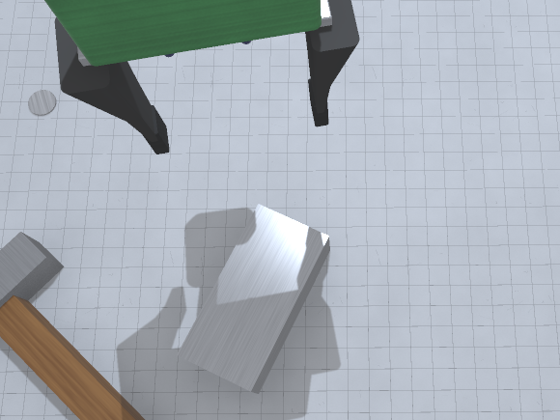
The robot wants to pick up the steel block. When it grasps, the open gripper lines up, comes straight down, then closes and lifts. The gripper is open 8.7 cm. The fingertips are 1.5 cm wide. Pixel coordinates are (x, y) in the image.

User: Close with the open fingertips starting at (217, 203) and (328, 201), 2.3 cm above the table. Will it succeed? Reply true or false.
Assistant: false
